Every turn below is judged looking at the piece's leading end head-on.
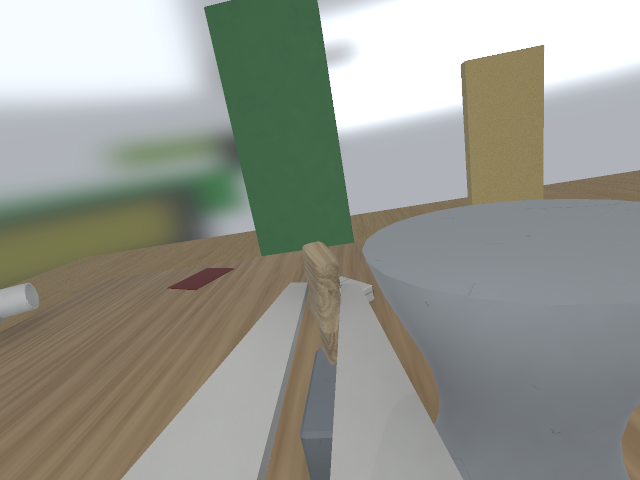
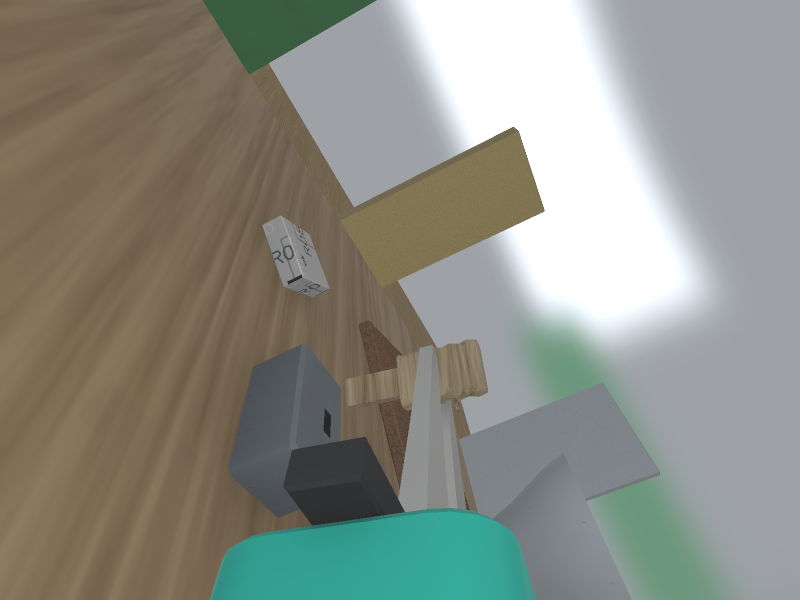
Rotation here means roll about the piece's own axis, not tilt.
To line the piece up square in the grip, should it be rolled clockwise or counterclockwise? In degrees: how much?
25.4 deg counterclockwise
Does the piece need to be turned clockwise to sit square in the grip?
No
